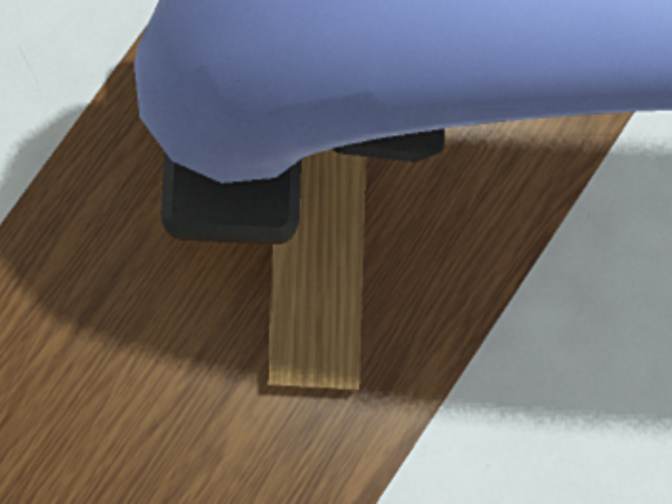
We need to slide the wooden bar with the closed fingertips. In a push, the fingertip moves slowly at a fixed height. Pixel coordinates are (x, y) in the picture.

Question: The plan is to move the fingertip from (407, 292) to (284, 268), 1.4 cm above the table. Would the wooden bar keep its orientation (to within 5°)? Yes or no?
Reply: No
